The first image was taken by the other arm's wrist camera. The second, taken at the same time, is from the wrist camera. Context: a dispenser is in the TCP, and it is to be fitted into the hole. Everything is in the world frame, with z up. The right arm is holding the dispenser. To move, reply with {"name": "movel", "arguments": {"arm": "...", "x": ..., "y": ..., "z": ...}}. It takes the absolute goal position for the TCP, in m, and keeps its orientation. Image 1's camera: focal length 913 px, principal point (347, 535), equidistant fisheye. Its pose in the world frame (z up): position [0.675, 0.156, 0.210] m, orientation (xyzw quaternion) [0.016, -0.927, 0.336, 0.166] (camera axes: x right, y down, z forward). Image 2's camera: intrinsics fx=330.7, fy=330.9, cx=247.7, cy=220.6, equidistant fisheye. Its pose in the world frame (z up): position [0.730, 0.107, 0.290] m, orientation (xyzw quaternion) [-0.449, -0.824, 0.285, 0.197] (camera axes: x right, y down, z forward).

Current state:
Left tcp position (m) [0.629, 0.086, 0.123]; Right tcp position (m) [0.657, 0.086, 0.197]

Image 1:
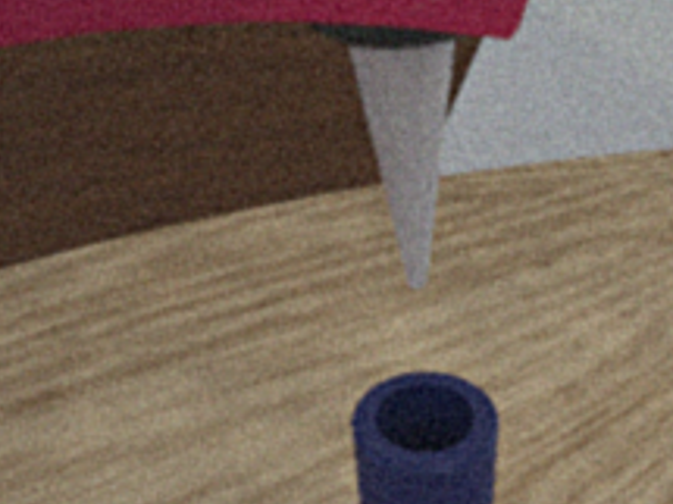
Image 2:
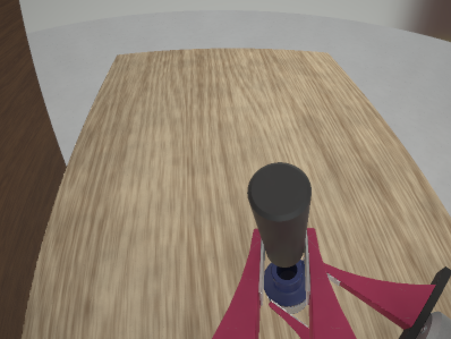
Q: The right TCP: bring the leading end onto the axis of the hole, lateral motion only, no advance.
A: {"name": "movel", "arguments": {"arm": "right", "x": 0.656, "y": 0.086, "z": 0.197}}
